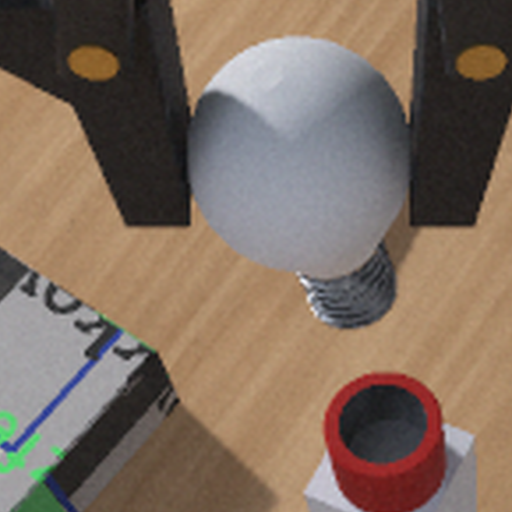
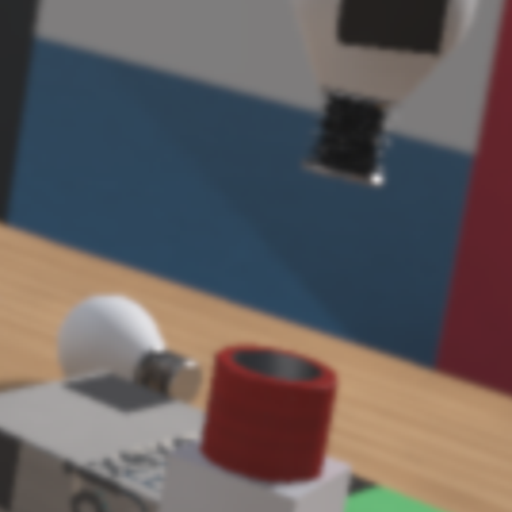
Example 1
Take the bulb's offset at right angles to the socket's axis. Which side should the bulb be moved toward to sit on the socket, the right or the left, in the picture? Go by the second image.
left
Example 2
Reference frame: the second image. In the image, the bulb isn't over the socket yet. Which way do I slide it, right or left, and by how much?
Left, 4.3 mm
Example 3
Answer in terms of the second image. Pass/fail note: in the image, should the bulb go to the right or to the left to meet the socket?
To the left
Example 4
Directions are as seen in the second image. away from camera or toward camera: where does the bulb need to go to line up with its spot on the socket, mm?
toward camera, 1.8 mm
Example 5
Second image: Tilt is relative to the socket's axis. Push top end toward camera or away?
toward
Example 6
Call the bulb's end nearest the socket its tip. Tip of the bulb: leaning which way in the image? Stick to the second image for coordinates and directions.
Left
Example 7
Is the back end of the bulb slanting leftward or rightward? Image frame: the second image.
It slants rightward.
